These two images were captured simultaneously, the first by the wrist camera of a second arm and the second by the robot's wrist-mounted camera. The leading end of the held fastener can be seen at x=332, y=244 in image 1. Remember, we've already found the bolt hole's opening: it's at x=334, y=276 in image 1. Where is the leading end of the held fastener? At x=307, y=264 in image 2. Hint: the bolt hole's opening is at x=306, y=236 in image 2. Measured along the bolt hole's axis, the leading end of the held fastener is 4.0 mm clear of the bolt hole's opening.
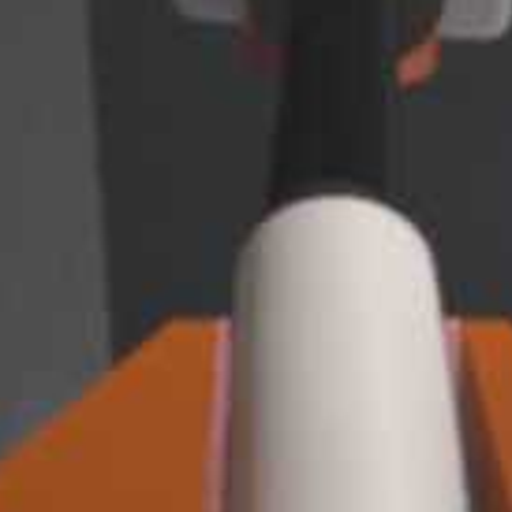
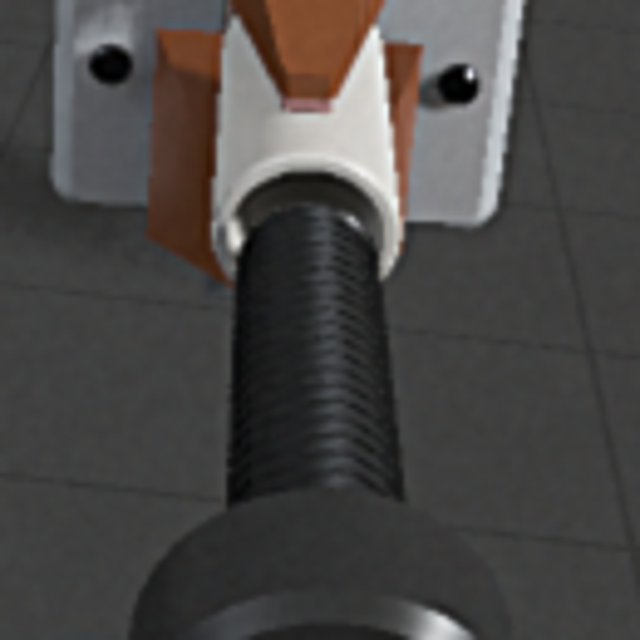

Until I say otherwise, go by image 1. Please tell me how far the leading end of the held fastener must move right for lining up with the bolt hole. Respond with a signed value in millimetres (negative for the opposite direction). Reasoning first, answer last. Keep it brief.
Tip at x=332, y=244, bolt hole at x=334, y=276
Gap along the axis ≈ 4.0 mm
Pushed straight in, it lands at x=334, y=277
Its miss has a component of 0.0 px right
Scale that way ≈ 12.47 px/mm
Offset = 0.0 / 12.47 = 0.0 mm
=> 0.0

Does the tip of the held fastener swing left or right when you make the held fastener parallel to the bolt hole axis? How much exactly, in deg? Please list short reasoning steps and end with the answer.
Tip at x=332, y=244
30 mm back along its center line: x=342, y=55
If it were straight, that would be at x=320, y=55
The difference has a component of 21.0 px right
At about 9.77 px/mm, that's 21.0 / 9.77 = 2.1 mm
Its rear end leans asin(2.1 / 30) = 4° that way, so its tip points left
=> right, 4 degrees

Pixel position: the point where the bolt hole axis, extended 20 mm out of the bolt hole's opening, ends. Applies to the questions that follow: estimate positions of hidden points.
x=325, y=133

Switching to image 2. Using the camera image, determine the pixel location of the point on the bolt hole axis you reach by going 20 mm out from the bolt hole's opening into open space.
x=310, y=388

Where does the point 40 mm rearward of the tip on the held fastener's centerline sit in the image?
x=319, y=595

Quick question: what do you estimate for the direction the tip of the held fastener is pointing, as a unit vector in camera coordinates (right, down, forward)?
[0.00, -0.33, 0.94]

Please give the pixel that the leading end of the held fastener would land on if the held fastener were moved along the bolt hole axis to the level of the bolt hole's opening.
x=306, y=236

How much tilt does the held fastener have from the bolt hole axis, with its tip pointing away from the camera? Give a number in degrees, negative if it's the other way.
4
